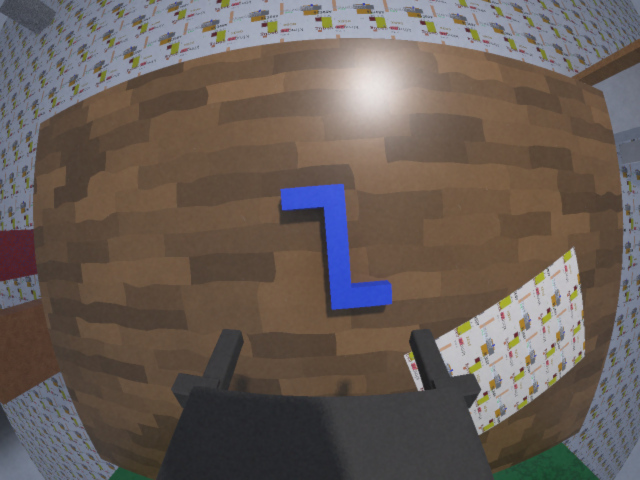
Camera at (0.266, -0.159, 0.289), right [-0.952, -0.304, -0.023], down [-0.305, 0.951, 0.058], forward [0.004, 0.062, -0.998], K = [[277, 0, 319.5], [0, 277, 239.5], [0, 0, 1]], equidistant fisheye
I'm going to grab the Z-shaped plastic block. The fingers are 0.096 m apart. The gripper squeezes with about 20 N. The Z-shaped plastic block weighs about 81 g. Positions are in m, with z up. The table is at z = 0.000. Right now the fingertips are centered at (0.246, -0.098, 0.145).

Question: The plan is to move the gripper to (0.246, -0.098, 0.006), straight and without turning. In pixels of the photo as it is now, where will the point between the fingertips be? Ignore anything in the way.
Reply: (326, 285)

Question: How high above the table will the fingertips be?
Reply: 0.006 m

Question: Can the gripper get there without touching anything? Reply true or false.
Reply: false
